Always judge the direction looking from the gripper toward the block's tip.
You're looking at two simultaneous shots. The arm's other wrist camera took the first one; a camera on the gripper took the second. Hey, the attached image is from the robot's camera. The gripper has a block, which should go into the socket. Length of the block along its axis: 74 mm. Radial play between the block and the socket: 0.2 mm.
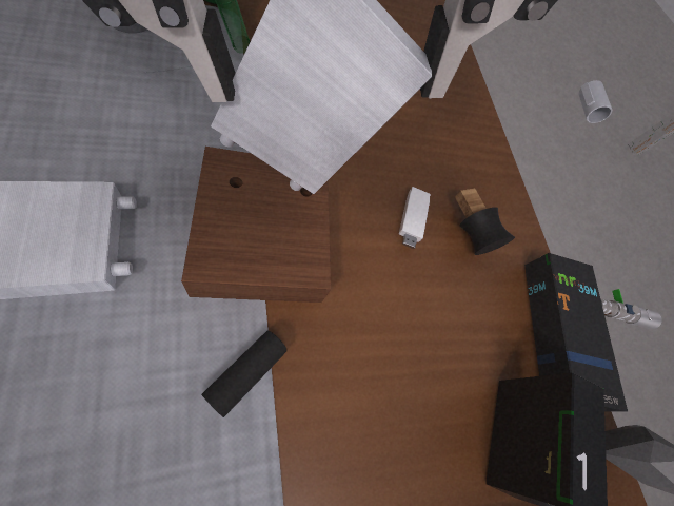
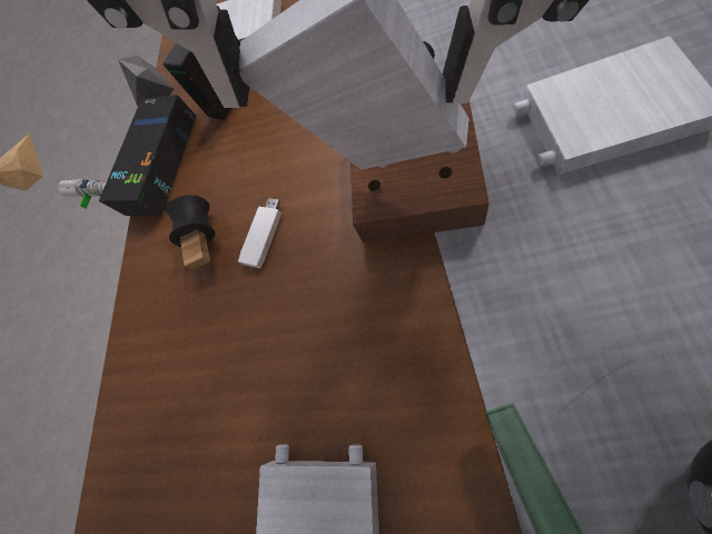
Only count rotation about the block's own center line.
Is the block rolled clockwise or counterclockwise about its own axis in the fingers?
Clockwise
